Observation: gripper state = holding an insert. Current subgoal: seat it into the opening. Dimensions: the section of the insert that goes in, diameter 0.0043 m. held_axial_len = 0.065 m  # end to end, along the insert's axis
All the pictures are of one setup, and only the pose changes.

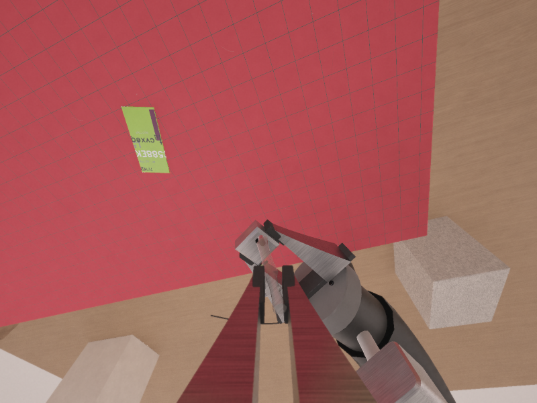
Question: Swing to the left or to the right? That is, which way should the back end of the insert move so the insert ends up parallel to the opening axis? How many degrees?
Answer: 0°
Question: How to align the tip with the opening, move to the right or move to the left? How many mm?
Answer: 2.6 mm left
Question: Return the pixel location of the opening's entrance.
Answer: (258, 240)
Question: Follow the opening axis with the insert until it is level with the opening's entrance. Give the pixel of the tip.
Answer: (258, 228)

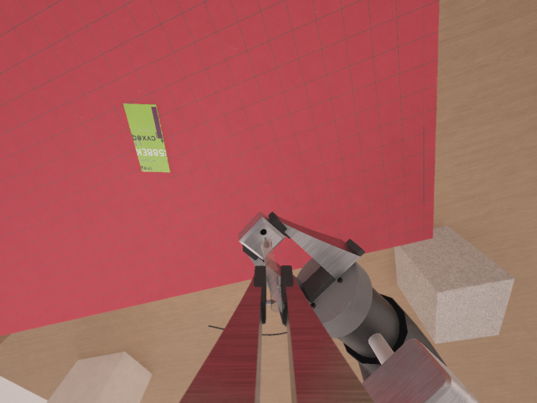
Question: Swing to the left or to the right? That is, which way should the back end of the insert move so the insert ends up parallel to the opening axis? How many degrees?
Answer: 4° right
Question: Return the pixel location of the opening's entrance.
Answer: (263, 232)
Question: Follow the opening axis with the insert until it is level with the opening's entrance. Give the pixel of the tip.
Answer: (264, 235)

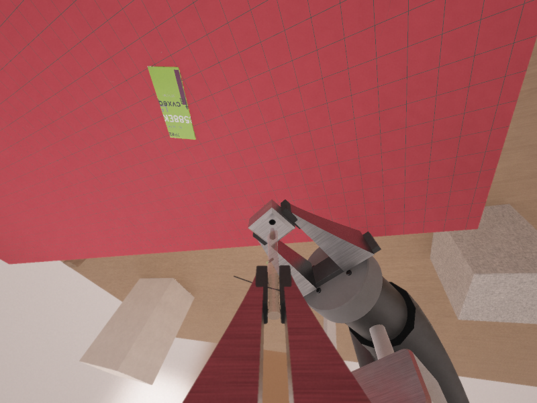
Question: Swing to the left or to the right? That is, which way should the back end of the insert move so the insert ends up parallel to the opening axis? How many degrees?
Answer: 0°
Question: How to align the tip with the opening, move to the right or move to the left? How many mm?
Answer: 0.0 mm
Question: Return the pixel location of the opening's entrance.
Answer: (272, 222)
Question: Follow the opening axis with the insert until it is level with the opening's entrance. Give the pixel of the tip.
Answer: (272, 222)

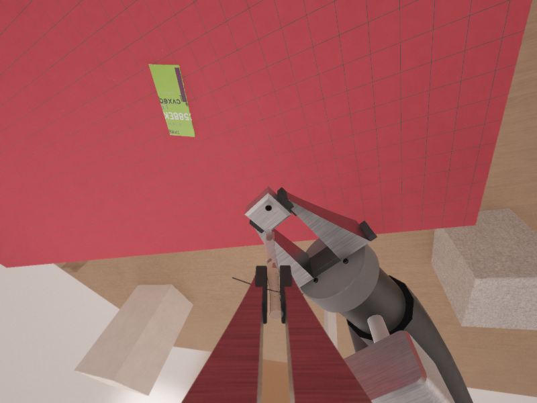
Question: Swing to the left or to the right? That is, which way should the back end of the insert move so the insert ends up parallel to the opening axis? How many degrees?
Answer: 4° left
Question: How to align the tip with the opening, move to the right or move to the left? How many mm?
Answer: 0.2 mm left
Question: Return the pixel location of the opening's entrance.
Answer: (268, 208)
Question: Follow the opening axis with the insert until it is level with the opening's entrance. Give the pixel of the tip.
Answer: (268, 219)

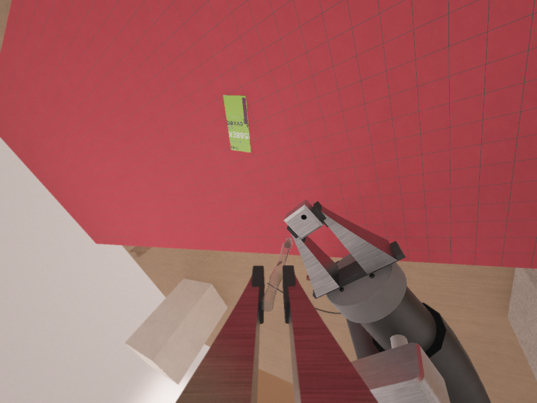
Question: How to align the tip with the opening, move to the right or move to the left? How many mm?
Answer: 7.5 mm right
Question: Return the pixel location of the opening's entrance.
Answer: (303, 217)
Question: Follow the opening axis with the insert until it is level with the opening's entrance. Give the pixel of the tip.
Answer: (296, 213)

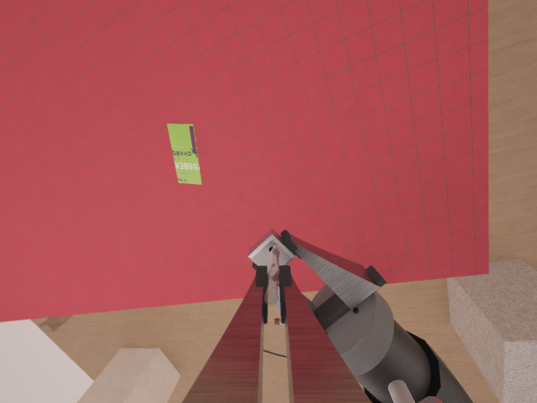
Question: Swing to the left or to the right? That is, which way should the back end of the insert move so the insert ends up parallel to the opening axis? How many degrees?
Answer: 3° right
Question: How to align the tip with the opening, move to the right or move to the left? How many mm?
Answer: 2.7 mm left
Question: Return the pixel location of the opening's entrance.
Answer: (272, 249)
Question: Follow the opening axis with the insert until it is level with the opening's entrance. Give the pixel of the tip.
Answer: (275, 246)

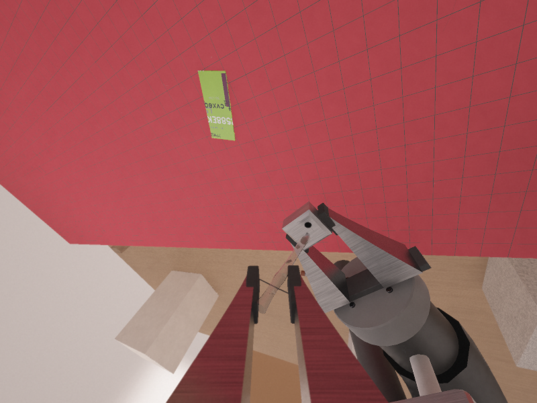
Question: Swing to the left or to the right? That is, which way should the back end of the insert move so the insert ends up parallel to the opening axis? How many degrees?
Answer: 20° right
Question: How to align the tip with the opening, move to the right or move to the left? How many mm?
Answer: 0.3 mm right
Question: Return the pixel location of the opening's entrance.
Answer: (308, 225)
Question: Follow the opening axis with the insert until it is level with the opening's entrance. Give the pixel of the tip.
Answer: (307, 228)

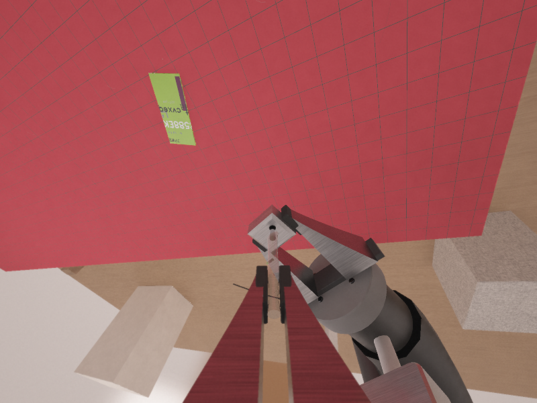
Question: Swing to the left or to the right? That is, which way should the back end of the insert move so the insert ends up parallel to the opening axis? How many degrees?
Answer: 0°
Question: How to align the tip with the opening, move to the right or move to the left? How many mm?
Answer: 0.0 mm
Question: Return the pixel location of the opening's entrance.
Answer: (272, 228)
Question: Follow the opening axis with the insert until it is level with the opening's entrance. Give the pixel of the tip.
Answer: (272, 228)
